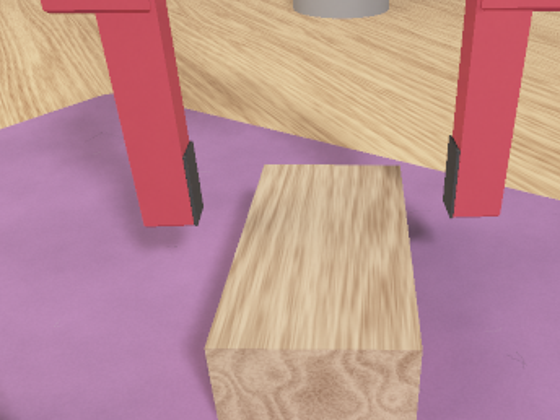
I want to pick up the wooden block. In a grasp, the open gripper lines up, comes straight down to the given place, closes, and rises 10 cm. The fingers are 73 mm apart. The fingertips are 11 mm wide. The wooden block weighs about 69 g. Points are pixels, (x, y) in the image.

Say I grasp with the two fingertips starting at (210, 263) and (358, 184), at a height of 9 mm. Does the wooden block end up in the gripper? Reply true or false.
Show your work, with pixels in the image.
Way in: clear.
The fingers overlap it by 16 mm from their tips.
They meet a corner or a slope.
That's too steep for friction to hold.
Answer: false
